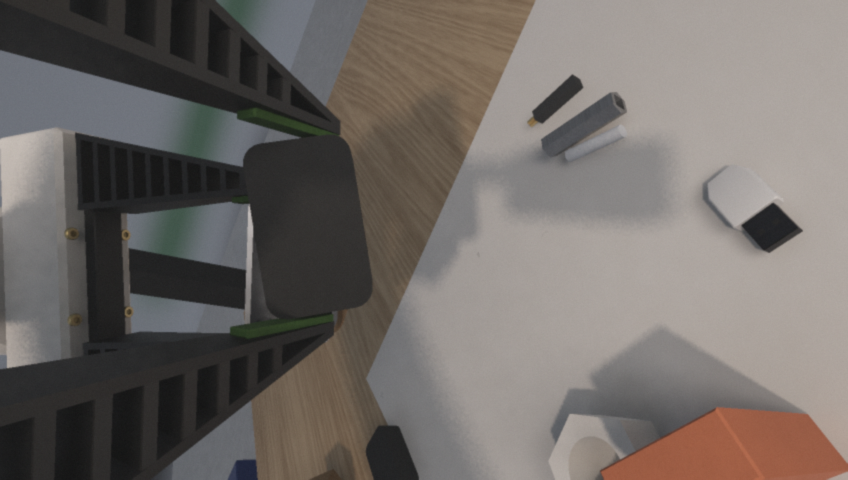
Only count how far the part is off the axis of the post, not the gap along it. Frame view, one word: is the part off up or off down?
up
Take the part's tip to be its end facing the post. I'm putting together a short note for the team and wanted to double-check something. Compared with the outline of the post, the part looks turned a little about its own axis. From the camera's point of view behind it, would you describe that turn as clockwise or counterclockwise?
Counterclockwise
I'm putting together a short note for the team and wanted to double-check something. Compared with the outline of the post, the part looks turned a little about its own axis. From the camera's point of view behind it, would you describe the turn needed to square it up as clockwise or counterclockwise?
Clockwise
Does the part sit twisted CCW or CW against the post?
It sits twisted 11° CCW.
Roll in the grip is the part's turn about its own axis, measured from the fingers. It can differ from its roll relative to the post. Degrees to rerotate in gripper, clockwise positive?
+11°
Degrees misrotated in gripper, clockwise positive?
-11°
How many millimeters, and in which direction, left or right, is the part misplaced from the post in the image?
7.1 mm, right
